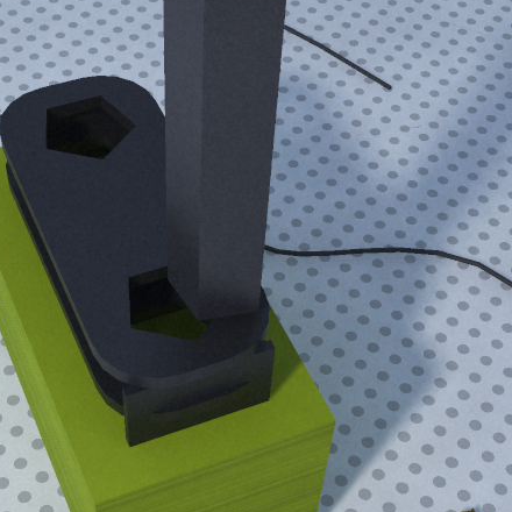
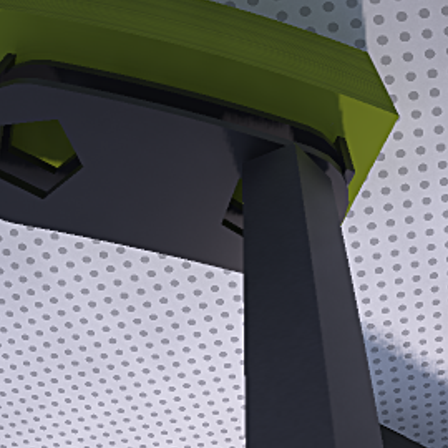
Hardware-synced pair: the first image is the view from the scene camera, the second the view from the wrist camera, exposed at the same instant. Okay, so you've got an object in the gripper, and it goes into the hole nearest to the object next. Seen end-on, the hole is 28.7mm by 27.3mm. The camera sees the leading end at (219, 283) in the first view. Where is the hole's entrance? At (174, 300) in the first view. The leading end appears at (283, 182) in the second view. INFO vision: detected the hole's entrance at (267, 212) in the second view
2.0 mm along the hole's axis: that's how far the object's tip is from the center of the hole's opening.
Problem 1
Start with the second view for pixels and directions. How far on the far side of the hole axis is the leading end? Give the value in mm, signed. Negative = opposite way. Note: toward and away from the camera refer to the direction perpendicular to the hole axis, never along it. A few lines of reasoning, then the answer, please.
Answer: The second view: leading end at (283, 182), hole at (267, 212)
The first view: leading end at (219, 283), hole at (174, 300)
Let g be the gap along the axis, d the offset away from the second view's camera, and s the offset to the right in the second view
s ≈ 5.8 mm
In the second view it looks -8.7 mm out along the axis: 0.53 g + 0.85 d - 0.02 s = -8.7
In the first view it looks 4.4 mm out along the axis: 0.64 g - 0.55 d - 0.54 s = 4.4
Solving: g = 2.0 mm, d = -11.4 mm
=> -11.4

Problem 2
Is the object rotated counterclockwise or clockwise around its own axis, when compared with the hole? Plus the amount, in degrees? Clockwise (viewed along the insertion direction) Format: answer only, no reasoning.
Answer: Counterclockwise, 26°

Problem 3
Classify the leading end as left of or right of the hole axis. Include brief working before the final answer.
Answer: Leading end at (283, 182), hole at (267, 212)
Gap along the axis ≈ 2.0 mm
Pushed straight in, it lands at (283, 179)
Its miss has a component of 18.9 px right
Scale that way ≈ 3.28 px/mm
Offset = 18.9 / 3.28 = 5.8 mm
=> Right

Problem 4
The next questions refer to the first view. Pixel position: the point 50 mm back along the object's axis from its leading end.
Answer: (224, 145)

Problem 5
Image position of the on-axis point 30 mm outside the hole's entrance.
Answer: (174, 223)

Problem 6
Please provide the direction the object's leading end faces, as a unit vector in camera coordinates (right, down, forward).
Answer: [-0.04, 0.58, 0.82]

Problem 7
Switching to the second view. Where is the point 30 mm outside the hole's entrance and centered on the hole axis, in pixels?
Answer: (270, 268)

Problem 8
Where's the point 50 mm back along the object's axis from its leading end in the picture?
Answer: (294, 282)

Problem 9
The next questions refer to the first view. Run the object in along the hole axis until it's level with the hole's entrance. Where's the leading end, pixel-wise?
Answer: (218, 288)

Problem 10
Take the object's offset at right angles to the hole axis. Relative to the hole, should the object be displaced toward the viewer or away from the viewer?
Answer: Toward the viewer

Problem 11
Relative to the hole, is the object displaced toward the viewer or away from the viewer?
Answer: Away from the viewer
